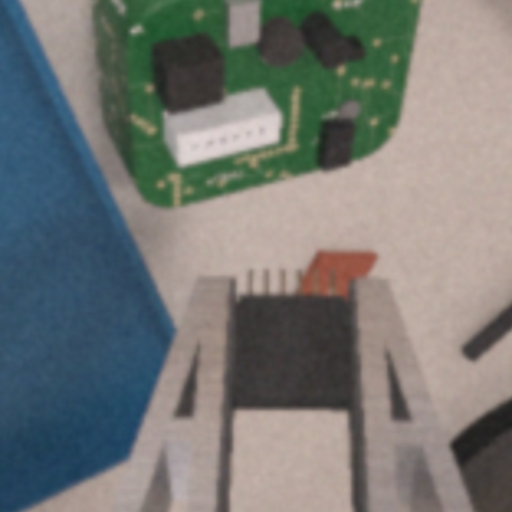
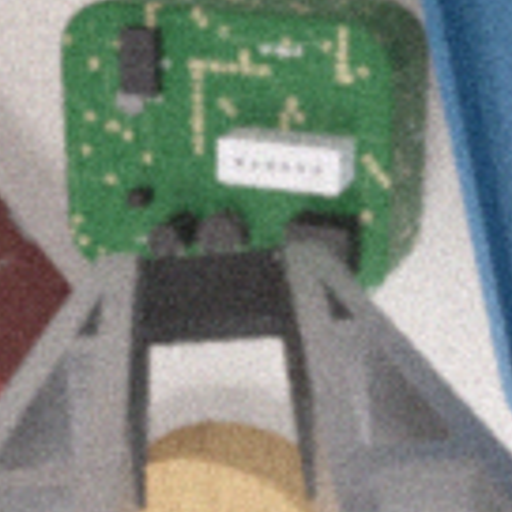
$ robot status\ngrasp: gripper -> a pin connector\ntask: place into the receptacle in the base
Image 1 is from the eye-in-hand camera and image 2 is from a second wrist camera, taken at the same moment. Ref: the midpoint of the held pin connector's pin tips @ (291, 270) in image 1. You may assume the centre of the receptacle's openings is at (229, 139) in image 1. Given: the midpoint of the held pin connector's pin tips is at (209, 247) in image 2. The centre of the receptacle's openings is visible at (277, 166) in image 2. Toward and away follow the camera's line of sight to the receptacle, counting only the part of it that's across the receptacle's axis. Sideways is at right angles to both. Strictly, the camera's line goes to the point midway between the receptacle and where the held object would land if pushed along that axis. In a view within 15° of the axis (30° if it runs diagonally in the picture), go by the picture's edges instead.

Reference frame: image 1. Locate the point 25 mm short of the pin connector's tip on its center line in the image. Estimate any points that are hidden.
(291, 397)
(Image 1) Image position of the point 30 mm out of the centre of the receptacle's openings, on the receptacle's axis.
(300, 253)
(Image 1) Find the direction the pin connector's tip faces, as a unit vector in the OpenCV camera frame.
[0.01, -0.75, 0.67]
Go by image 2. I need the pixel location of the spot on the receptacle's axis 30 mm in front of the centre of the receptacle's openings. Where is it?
(197, 225)
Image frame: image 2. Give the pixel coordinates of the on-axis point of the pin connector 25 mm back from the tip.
(214, 325)
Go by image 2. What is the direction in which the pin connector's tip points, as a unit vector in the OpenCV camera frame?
[-0.06, -0.41, 0.91]
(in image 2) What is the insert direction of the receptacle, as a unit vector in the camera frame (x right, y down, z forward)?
[0.36, -0.36, 0.86]
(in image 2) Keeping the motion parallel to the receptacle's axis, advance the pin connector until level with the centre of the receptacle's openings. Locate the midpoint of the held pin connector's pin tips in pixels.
(299, 177)
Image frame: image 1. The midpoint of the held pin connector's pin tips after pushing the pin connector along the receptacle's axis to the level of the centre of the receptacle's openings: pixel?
(211, 137)
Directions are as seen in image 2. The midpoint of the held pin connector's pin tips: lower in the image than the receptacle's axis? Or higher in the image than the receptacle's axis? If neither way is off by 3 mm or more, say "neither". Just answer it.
neither
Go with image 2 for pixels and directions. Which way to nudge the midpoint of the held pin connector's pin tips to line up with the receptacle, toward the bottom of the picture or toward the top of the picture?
Up
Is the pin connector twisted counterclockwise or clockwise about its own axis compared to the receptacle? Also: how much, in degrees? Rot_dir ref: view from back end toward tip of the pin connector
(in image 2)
Counterclockwise, 2°
